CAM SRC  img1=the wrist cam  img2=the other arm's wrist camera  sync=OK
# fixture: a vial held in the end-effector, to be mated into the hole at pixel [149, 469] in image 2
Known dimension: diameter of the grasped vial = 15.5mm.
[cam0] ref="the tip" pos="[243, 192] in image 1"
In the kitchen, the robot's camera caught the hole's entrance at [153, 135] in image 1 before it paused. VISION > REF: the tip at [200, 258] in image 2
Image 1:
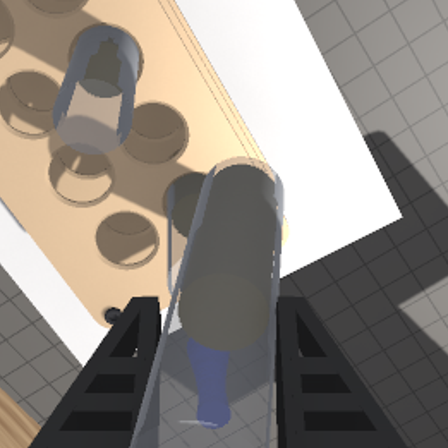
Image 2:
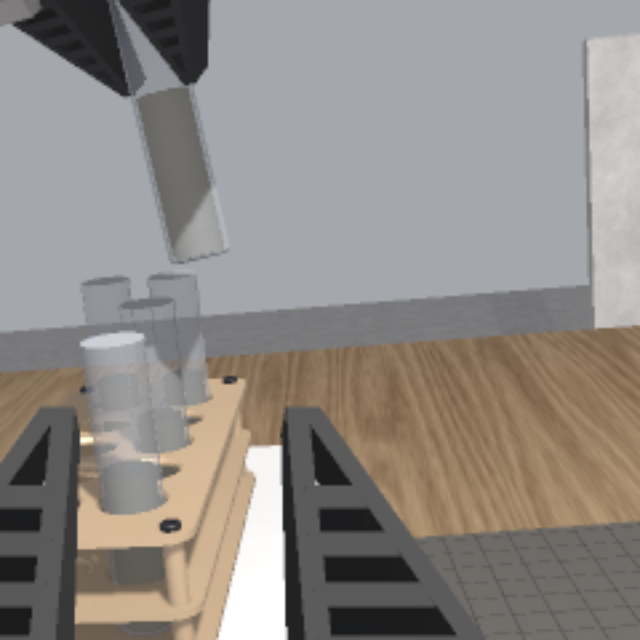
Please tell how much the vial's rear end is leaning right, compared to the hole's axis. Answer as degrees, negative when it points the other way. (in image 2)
-7

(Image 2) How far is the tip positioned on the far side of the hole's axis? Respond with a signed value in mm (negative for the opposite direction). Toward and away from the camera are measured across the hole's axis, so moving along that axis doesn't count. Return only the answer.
-4.6

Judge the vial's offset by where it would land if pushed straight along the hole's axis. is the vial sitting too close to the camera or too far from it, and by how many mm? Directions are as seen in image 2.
too close to the camera, 4.6 mm

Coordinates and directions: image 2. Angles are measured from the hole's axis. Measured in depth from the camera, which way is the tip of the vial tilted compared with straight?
Toward the camera

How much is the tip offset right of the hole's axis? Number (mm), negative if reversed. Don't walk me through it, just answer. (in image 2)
19.4

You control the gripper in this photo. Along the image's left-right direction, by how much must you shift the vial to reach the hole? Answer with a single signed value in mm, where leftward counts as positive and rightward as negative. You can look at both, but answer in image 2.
+19.4 mm

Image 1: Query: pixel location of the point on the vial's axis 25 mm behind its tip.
[232, 257]

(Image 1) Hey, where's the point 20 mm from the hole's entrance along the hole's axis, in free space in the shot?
[152, 166]

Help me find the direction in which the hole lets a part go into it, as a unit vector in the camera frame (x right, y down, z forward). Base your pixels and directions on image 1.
[-0.06, -0.47, 0.88]

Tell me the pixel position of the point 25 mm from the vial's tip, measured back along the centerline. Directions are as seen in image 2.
[177, 159]

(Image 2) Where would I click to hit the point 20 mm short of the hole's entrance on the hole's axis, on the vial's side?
[140, 397]

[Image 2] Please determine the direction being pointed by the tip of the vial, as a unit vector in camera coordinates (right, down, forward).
[0.23, 0.97, 0.12]

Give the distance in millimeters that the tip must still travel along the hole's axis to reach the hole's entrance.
55.3 mm

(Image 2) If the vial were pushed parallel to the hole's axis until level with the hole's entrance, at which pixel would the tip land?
[222, 466]

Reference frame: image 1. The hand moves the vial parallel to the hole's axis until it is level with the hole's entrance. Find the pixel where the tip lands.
[224, 99]

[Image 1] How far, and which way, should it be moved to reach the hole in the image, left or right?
18.3 mm left

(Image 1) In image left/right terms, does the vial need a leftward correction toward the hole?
Yes
